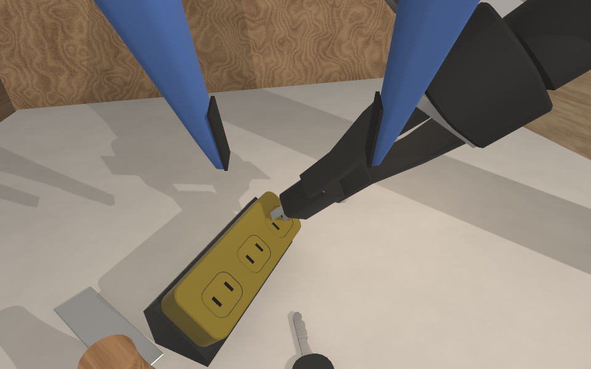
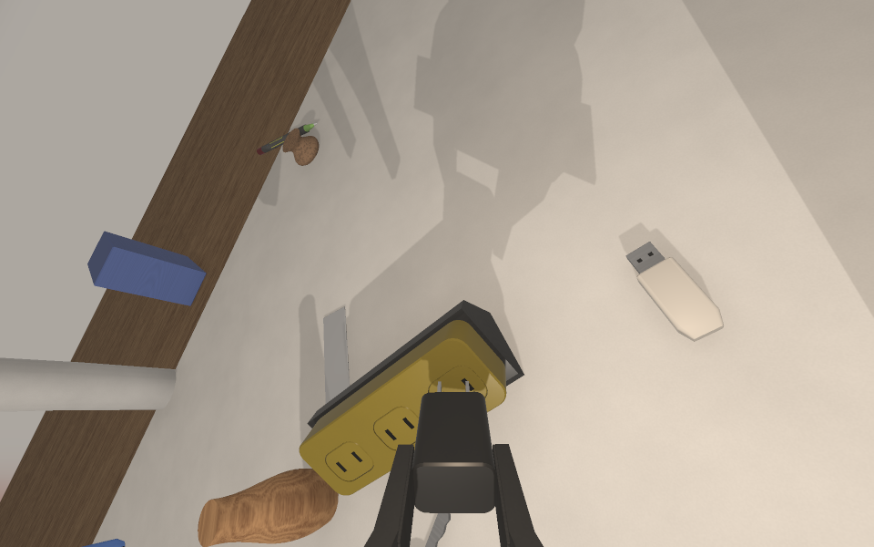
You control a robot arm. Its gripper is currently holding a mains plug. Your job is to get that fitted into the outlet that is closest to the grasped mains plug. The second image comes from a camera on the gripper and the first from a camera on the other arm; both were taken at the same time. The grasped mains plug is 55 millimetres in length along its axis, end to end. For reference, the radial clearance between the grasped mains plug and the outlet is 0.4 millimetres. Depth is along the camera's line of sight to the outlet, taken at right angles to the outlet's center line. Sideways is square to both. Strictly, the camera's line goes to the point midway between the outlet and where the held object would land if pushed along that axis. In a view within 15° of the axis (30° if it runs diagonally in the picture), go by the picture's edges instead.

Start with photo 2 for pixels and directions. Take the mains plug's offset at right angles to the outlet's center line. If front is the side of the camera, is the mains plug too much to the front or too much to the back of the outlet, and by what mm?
Too much to the front, 2.7 mm.

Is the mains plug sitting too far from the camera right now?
No

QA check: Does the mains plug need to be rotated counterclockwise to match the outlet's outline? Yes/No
Yes

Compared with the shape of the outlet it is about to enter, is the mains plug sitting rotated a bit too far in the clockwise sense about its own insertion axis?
Yes

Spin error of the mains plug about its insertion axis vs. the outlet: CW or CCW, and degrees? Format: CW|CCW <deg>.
CW 39

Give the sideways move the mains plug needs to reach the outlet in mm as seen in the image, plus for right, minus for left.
+2.2 mm

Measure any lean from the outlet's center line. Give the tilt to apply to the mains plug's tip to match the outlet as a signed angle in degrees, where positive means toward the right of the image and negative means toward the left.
+7°

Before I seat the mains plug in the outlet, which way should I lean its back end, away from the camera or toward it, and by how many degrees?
Away from the camera, by 2 degrees.

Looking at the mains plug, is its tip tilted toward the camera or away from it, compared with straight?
away
